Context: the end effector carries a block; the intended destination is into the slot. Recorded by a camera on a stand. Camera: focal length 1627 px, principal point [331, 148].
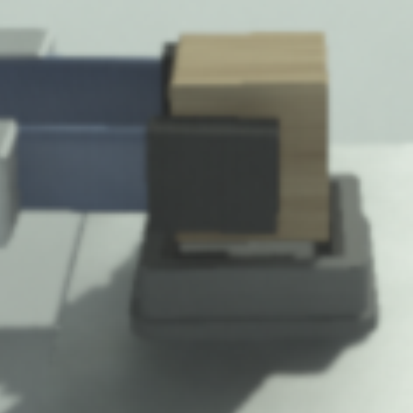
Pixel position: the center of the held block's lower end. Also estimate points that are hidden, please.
[254, 210]
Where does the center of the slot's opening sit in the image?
[254, 218]
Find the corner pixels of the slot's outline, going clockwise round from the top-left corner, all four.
[181, 186], [329, 184], [334, 252], [172, 254]
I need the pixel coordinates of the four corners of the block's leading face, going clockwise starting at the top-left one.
[188, 182], [323, 180], [326, 241], [180, 243]
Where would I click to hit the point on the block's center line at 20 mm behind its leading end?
[252, 110]
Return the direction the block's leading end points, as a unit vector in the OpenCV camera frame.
[0.00, 0.92, 0.40]
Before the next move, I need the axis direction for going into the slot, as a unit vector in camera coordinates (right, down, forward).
[0.00, 0.92, 0.40]
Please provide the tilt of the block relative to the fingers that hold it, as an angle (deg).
88
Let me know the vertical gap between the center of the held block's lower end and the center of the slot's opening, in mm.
1.5
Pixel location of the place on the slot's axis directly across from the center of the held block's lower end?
[254, 210]
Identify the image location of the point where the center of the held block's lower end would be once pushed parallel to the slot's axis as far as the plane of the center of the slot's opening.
[254, 218]
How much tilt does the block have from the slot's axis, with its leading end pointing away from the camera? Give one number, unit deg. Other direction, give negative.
0
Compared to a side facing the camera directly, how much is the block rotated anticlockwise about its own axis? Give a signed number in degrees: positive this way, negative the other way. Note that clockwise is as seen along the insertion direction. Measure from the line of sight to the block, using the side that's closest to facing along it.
-2
